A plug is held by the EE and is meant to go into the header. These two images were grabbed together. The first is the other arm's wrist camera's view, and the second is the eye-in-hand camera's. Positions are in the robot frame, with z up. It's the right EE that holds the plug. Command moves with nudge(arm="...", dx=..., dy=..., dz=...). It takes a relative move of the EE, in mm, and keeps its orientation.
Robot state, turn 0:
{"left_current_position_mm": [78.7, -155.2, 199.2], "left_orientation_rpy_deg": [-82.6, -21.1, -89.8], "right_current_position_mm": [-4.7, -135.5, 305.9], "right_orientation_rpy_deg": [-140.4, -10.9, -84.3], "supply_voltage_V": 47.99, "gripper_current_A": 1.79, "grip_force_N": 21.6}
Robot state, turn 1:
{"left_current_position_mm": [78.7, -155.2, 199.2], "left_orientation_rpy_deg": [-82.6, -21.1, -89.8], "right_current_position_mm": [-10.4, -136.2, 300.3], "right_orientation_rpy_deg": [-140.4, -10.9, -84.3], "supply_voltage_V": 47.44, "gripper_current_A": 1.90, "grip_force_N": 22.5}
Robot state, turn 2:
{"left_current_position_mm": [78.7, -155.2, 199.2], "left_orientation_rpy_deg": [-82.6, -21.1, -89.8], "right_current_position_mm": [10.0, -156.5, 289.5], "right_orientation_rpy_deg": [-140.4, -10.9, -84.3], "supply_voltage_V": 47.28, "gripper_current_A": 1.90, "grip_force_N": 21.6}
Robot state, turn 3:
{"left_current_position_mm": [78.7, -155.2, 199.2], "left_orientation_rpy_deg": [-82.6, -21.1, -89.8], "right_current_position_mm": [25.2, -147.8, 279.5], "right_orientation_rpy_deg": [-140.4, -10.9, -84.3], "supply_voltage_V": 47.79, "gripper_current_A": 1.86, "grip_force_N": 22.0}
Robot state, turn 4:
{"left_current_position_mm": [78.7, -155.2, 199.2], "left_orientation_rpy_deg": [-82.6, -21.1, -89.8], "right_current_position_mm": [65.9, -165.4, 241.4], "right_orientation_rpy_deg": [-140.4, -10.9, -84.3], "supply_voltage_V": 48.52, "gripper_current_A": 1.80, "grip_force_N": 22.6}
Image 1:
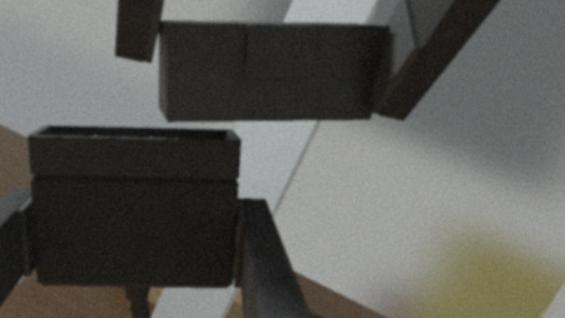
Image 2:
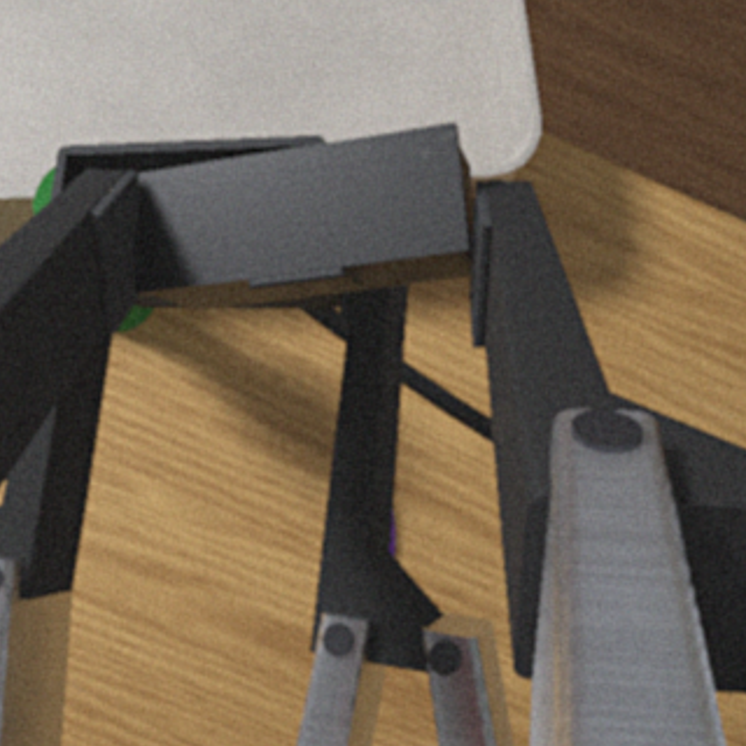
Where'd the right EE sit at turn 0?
[-4.7, -135.5, 305.9]

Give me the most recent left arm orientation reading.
[-82.6, -21.1, -89.8]
